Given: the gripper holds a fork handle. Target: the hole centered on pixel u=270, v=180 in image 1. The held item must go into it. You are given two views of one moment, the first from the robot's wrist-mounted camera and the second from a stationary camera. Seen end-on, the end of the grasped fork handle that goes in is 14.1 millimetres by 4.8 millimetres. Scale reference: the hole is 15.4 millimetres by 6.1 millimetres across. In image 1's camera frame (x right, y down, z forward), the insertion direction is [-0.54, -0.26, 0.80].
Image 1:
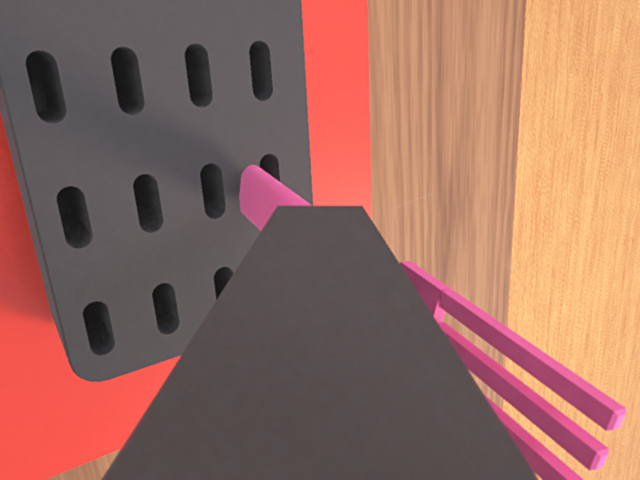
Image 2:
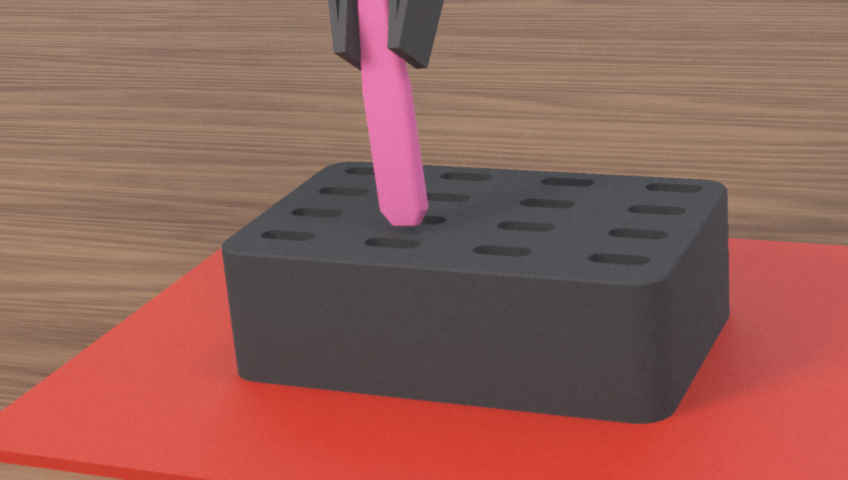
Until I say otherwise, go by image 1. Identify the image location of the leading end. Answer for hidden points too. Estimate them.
[245, 186]
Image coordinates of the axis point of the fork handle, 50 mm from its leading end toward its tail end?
[332, 260]
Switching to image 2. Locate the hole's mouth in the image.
[392, 242]
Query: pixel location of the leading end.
[406, 223]
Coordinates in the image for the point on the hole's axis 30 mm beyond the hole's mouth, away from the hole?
[381, 130]
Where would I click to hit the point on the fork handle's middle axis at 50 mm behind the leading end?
[378, 31]
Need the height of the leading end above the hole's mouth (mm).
1.9 mm
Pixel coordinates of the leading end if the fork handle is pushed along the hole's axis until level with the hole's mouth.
[406, 230]
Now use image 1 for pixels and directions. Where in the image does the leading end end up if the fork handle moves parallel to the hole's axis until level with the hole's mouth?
[242, 184]
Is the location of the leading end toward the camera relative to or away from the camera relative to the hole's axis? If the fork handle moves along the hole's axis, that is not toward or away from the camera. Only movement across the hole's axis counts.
Toward
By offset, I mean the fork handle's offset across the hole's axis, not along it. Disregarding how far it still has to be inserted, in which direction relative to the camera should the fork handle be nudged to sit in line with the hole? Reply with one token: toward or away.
away
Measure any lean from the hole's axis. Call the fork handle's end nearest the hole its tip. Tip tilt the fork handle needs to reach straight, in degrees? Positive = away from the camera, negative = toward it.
-1.9°
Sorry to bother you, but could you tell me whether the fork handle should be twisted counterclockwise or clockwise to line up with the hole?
Counterclockwise
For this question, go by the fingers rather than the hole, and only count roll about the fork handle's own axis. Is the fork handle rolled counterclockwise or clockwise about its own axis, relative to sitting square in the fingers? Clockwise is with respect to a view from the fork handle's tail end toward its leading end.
Clockwise
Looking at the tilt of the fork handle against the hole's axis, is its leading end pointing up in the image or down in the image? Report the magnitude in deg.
Up, 7.8 degrees
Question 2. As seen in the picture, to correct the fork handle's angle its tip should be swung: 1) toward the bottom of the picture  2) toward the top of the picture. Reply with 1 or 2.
1
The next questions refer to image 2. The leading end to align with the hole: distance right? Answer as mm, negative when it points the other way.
-4.0
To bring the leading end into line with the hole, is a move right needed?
No
